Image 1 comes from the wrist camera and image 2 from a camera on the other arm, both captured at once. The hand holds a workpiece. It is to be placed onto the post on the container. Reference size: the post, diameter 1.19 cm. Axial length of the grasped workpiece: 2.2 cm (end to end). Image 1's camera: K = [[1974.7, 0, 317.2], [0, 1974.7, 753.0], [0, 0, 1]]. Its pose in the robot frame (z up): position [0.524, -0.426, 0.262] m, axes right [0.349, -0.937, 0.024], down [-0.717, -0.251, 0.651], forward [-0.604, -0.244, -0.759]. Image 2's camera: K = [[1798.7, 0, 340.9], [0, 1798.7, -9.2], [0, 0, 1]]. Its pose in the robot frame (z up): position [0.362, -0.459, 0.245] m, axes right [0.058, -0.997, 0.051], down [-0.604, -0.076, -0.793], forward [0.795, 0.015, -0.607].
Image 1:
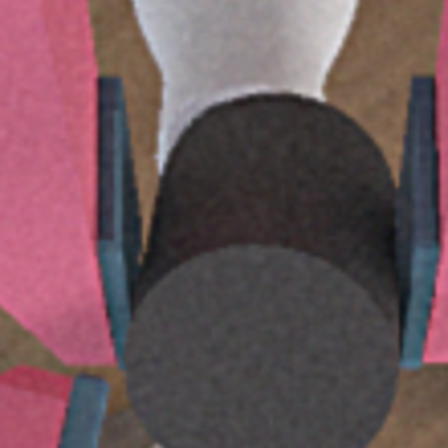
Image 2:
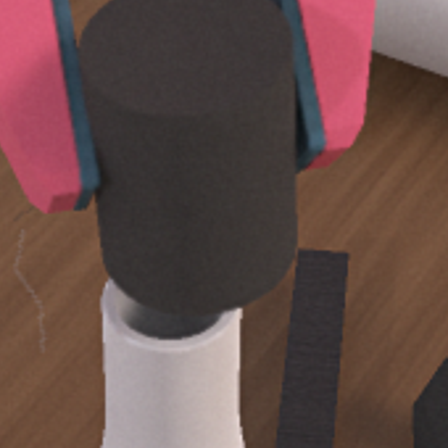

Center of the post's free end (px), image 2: (171, 296)
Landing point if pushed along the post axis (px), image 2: (199, 293)
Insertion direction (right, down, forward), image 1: [-0.02, -0.65, 0.76]
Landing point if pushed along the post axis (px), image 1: (276, 169)

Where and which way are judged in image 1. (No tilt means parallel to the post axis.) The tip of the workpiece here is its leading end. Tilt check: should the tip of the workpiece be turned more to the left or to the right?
left

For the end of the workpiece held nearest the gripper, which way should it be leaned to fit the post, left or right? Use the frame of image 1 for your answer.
right
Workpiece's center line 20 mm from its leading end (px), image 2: (187, 64)
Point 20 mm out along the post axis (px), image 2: (170, 123)
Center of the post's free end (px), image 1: (242, 166)
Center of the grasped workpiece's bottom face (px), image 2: (199, 243)
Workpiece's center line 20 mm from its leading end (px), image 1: (262, 354)
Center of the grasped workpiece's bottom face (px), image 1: (277, 207)

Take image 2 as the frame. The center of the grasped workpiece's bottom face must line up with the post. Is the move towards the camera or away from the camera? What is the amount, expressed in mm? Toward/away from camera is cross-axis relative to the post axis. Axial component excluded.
0 mm

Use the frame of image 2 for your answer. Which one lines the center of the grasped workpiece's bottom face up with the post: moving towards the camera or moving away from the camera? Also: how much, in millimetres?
0 mm
